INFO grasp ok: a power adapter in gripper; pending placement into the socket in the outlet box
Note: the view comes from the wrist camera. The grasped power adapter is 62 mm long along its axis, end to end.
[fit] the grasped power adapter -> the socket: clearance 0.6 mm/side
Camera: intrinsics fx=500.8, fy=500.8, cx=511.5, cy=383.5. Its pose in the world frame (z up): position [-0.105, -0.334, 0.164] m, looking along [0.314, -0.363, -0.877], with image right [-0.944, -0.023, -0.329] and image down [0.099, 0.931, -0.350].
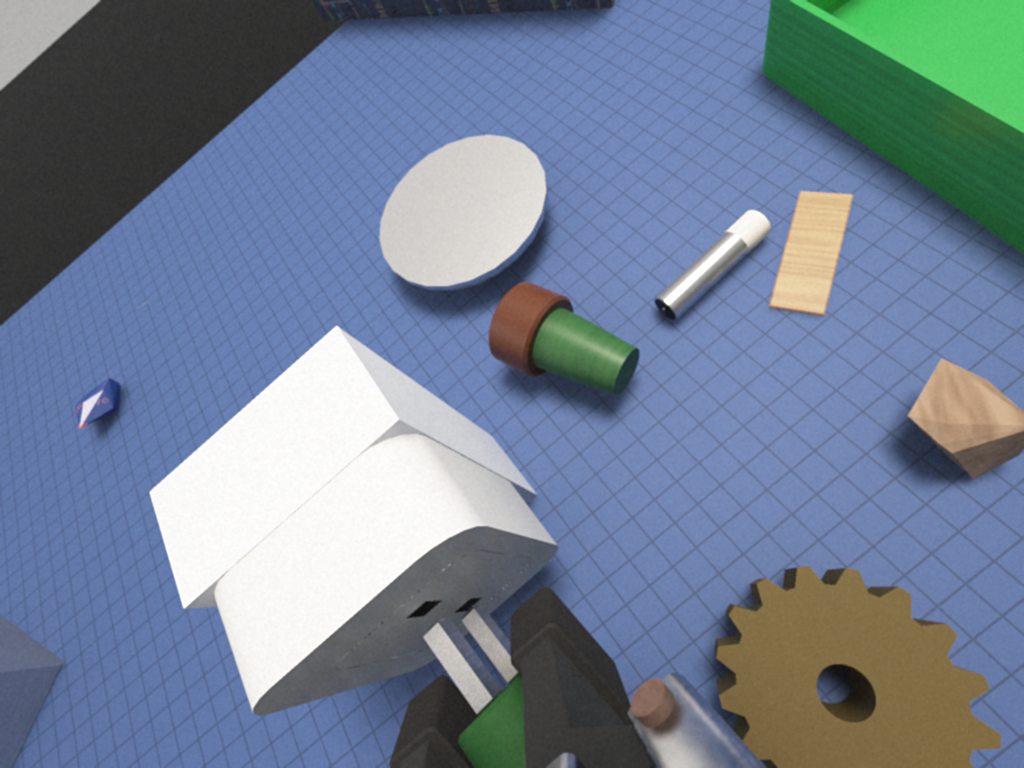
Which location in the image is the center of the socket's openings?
[448, 606]
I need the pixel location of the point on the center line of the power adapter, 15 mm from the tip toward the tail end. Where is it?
[498, 676]
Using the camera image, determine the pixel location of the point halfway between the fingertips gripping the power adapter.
[511, 685]
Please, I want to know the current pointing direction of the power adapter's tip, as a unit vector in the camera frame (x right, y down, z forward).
[-0.66, -0.65, 0.38]
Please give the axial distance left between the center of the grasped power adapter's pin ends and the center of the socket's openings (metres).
0.0026
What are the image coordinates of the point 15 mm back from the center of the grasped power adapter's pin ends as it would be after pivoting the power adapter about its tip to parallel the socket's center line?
[492, 681]
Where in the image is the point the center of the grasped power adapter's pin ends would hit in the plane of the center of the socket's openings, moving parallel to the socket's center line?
[448, 606]
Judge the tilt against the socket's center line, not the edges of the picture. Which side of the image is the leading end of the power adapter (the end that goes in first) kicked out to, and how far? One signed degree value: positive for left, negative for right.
6.1°
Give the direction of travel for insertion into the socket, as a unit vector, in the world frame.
[0.63, -0.78, 0.00]
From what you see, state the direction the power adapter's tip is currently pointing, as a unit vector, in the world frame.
[0.67, -0.73, 0.11]
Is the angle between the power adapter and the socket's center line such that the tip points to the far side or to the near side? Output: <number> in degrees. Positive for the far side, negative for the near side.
-4.4
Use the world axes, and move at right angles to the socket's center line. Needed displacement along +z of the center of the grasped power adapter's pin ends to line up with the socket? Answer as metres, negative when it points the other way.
0.0000
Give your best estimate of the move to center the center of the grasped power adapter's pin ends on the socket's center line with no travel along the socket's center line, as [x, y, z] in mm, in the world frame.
[0.0, 0.0, 0.0]
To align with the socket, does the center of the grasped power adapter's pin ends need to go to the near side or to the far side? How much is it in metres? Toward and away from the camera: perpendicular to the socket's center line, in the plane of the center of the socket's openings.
0.0000 m
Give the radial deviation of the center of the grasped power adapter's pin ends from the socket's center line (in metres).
0.0000
